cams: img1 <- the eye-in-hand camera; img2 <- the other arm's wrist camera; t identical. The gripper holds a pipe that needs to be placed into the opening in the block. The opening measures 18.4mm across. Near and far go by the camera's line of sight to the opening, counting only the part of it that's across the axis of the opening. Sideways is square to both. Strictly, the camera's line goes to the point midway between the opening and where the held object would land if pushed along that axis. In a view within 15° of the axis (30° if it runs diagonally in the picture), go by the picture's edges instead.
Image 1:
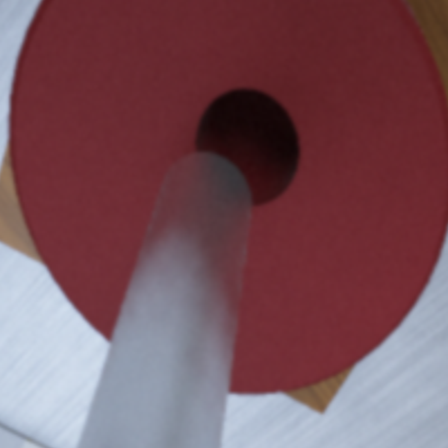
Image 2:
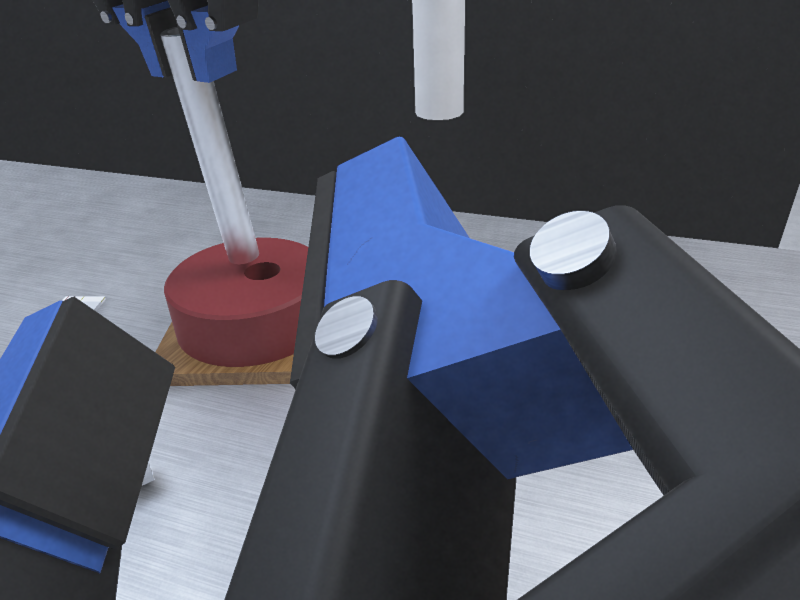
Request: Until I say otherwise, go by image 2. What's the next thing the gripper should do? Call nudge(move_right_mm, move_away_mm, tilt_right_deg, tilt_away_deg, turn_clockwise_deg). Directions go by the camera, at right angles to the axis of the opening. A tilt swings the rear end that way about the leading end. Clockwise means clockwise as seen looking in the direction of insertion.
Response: nudge(7.7, -5.1, 4, 3, 0)
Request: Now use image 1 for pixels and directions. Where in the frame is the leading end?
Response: (206, 201)
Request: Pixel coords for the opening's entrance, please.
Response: (247, 149)
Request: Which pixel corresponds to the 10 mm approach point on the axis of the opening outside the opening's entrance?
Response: (242, 166)
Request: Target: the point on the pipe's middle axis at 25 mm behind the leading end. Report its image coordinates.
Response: (191, 268)
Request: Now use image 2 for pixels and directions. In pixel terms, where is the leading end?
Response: (243, 255)
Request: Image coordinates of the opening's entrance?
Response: (262, 270)
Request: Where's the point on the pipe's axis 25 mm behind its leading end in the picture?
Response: (231, 212)
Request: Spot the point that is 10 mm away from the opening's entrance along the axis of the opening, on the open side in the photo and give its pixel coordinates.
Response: (259, 253)
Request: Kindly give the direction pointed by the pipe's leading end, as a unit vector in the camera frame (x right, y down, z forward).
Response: [0.09, 0.80, 0.60]
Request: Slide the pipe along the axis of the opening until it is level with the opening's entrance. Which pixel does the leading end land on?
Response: (246, 268)
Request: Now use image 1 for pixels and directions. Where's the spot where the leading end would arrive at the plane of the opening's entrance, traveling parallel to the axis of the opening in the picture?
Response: (212, 188)
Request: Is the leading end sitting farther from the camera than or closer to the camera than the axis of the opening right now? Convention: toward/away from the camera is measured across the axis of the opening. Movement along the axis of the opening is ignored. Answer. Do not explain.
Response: Farther
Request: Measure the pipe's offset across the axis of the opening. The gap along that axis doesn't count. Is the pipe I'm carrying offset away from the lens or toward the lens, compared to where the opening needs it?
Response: It's offset away from the lens.
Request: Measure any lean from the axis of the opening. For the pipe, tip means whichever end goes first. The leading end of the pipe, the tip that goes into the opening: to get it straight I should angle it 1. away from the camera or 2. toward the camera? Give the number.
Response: 1
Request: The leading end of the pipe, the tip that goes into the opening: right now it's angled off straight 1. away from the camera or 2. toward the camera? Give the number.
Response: 2
